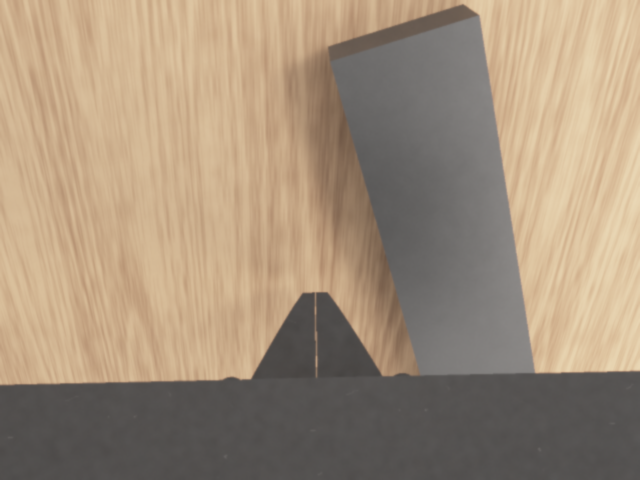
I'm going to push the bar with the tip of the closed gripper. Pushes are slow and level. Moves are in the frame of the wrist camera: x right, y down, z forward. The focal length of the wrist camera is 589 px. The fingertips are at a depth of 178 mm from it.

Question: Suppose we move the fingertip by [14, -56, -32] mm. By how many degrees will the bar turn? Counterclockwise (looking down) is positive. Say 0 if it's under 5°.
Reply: -9

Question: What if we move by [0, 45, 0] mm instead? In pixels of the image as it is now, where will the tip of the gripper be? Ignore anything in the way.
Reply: [315, 451]

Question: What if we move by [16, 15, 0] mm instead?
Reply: [368, 352]
